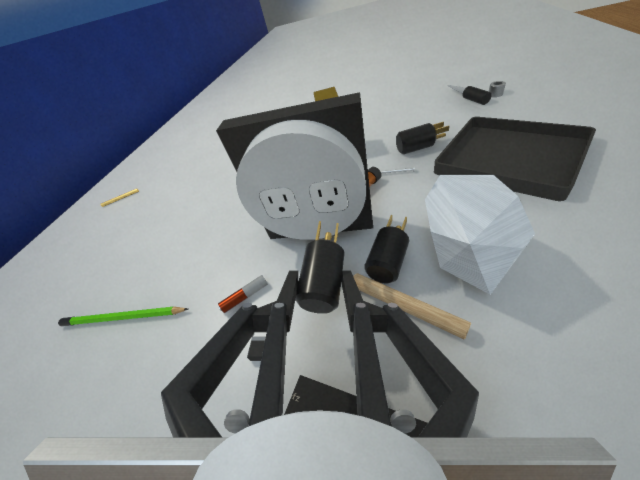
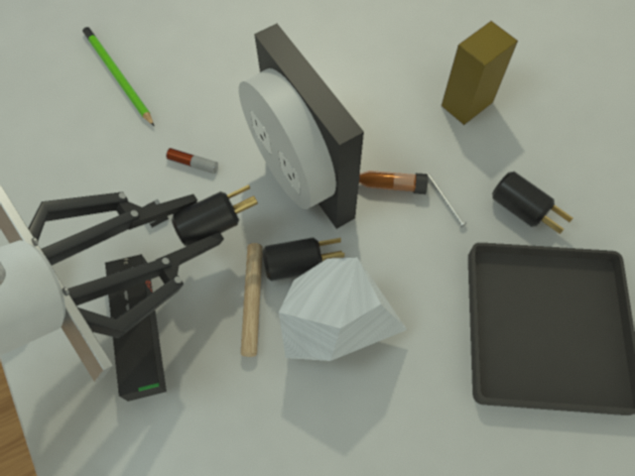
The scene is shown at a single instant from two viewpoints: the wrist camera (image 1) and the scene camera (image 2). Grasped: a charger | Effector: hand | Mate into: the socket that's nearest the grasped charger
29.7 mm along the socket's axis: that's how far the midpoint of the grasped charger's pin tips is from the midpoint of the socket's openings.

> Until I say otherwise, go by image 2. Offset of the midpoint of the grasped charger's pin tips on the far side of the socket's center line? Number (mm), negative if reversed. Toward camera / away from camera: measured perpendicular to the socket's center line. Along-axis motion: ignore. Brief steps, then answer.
Image 2: tip at [254, 196], socket at [289, 172]
Image 1: tip at [328, 228], socket at [329, 197]
Let g be the gap along the axis, d the offset away from image 2's camera, and s the offset downward in image 2
s ≈ 2.8 mm
In image 2 it looks 30.1 mm out along the axis: 0.97 g + 0.23 d = 30.1
In image 1 it looks 22.9 mm out along the axis: 0.62 g + 0.76 d + 0.21 s = 22.9
Solving: g = 29.8 mm, d = 5.0 mm
Answer: 5.0

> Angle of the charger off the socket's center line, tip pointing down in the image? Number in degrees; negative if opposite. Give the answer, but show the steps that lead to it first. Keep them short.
Tip at [254, 196]
50 mm back along its center line: [191, 226]
If it were straight, that would be at [193, 229]
The difference has a component of 3.0 px up in the image
At about 1.41 px/mm, that's 3.0 / 1.41 = 2.1 mm
Its back end leans asin(2.1 / 50) = 2° that way, so its tip points down in the image
Answer: 2

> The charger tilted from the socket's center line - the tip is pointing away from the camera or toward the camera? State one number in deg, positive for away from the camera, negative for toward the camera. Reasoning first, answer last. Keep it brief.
If it were straight, the charger would be seen about 81° from end-on
It's seen about 90° from end-on
Its back end leans 90 - 81 = 9° away from the camera, so its tip points toward the camera
Answer: -9

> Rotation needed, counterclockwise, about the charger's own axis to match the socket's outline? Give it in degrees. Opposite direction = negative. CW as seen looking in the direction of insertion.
12
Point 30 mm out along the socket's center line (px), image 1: [327, 223]
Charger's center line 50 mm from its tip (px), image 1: [318, 290]
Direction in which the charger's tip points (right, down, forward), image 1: [0.15, -0.81, 0.57]
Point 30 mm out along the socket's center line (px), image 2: [253, 192]
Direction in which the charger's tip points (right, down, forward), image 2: [0.89, -0.44, 0.07]
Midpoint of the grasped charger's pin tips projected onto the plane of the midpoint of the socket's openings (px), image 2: [289, 177]
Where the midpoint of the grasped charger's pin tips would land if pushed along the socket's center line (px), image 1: [330, 203]

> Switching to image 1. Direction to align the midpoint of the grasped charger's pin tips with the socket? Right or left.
Left

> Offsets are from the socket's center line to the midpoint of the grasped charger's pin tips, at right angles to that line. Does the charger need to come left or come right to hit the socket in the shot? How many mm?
Left, 1.3 mm

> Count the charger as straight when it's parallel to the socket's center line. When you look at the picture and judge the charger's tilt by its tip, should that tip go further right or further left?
The tip should go further left.

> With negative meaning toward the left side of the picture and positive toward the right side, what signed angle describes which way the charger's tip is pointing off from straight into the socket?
+5°
